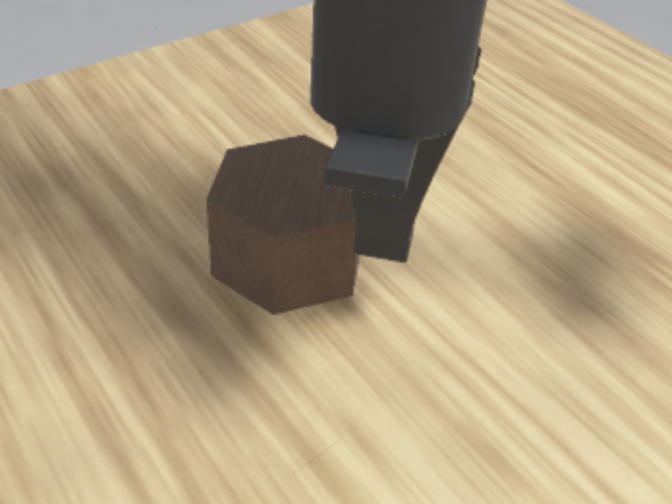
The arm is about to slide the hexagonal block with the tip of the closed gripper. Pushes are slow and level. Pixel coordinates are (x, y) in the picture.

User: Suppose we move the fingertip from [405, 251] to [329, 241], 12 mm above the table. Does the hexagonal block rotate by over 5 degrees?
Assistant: No.
